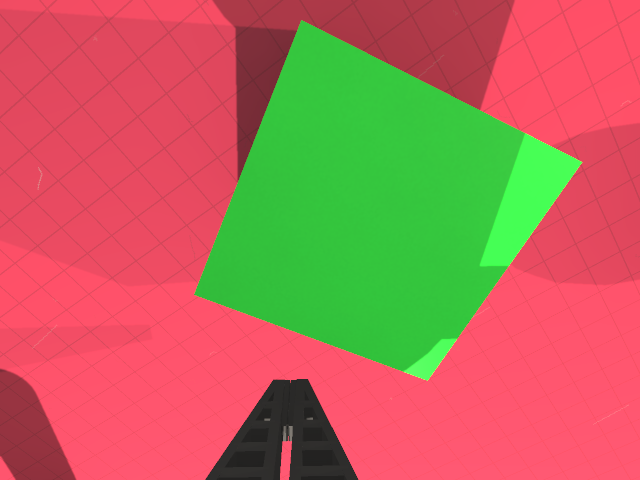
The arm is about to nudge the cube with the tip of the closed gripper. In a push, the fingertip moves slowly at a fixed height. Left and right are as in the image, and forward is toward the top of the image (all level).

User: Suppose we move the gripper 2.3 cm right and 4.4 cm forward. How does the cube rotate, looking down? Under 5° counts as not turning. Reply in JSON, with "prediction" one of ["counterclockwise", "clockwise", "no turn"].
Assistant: {"prediction": "counterclockwise"}

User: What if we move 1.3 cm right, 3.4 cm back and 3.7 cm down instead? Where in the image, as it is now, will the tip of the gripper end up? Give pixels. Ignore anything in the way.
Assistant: (326, 386)

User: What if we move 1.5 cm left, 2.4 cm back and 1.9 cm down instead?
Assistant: (257, 399)
